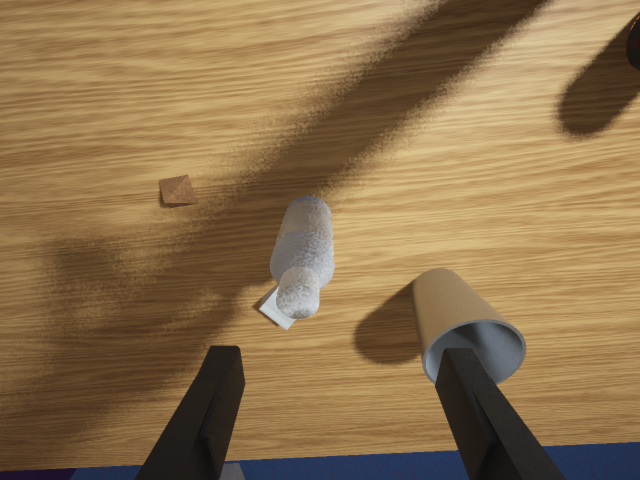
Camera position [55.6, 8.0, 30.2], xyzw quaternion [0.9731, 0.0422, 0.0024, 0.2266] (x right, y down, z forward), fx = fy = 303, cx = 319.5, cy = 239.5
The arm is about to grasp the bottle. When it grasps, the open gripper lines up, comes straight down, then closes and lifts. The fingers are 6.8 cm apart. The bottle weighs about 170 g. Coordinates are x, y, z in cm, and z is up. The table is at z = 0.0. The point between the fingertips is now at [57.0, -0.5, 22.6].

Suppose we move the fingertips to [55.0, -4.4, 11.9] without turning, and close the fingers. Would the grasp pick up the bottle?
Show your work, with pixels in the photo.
Open fingertips: [253, 280] and [348, 281]
Their height above the table: 11.9 cm
Way in: clear.
The fingers overlap it by 2.5 cm from their tips.
Width at the pads: 2.8 cm
Once gripped, the pads press on it about 30° from head-on.
Weight: about 170 g
Center of mass: [305, 244], 0.0 cm horizontally from the middle of where it's gripped
The pads can hold that.
Answer: Yes.
